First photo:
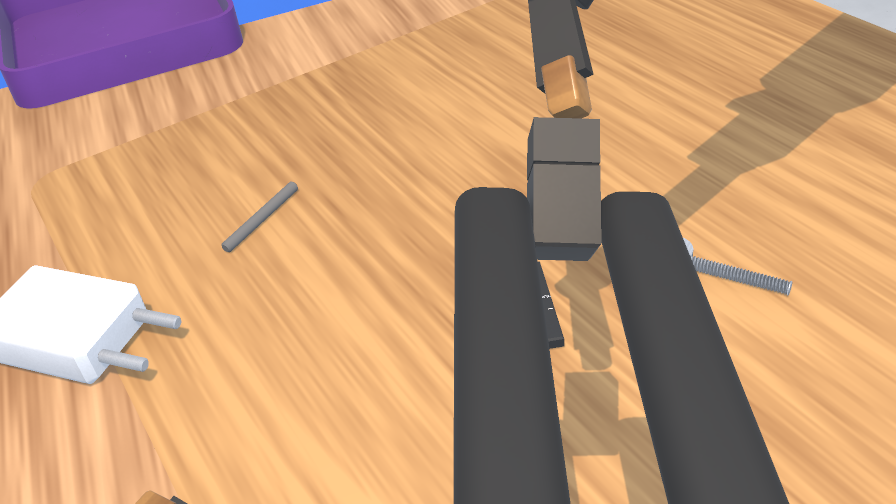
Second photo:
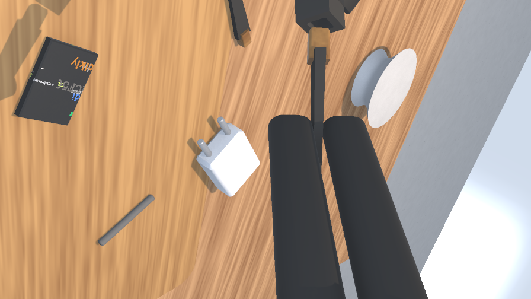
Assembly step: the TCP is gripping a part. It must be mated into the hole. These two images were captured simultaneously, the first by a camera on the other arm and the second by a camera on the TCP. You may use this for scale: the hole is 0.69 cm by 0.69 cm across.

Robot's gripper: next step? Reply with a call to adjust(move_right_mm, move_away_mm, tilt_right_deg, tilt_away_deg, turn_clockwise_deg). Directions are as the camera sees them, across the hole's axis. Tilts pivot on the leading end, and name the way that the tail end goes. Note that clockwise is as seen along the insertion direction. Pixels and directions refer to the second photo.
adjust(0.6, 1.5, 3, -10, -34)
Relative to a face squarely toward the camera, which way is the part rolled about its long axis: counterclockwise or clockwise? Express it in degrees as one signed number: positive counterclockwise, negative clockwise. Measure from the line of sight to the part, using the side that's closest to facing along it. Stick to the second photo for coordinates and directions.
-7
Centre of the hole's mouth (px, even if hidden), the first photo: (562, 129)
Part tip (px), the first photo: (571, 115)
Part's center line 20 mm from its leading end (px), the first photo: (555, 24)
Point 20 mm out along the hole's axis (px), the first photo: (562, 32)
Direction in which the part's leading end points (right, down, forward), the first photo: [0.11, 0.93, -0.34]
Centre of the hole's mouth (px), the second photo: (320, 25)
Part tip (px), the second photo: (318, 30)
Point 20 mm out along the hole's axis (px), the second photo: (322, 80)
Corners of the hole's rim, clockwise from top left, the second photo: (306, 23), (325, 17), (334, 27), (315, 33)
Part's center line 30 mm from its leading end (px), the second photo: (317, 122)
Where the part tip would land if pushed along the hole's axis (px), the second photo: (318, 22)
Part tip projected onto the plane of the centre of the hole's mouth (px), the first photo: (571, 129)
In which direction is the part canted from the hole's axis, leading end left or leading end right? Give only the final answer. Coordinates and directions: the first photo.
Right
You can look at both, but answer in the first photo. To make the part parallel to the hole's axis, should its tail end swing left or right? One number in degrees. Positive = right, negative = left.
+8
